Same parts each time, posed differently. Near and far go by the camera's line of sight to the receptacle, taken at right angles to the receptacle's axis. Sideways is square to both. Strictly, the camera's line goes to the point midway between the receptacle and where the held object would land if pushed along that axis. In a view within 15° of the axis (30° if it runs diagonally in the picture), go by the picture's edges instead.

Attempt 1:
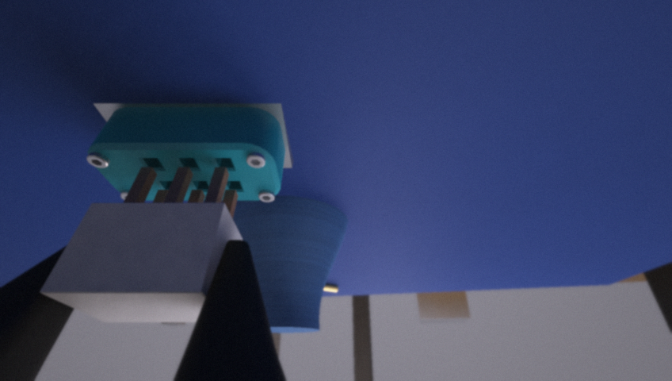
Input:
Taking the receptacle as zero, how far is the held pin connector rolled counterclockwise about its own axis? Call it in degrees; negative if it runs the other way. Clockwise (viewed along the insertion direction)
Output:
0
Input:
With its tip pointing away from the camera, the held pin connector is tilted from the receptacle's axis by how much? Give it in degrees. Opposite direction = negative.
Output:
0
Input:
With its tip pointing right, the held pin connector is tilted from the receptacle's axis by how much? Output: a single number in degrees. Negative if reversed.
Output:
0
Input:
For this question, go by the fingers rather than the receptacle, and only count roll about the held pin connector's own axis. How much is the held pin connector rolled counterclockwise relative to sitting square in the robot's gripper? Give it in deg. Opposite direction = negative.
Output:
0
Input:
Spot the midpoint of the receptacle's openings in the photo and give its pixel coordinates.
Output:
(194, 176)
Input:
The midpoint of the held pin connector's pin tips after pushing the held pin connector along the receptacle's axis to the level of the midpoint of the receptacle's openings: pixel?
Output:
(194, 176)
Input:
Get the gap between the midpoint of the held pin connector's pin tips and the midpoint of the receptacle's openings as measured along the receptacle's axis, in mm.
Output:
2.8 mm

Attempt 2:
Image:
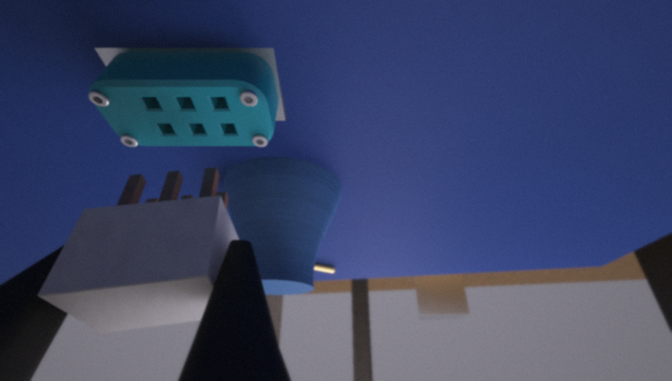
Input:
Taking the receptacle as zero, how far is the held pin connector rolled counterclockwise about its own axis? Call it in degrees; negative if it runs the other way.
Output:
0
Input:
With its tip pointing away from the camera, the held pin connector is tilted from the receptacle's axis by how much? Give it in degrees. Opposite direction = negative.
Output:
8
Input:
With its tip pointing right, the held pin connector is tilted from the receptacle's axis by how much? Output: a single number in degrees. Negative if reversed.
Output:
-3
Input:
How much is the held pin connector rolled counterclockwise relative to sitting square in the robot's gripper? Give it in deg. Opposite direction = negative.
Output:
0
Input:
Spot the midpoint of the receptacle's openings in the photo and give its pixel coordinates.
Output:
(191, 117)
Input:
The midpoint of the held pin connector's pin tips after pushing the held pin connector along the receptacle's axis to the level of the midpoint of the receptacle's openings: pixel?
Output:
(200, 139)
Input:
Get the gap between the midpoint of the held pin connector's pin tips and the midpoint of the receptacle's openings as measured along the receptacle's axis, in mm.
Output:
23.9 mm
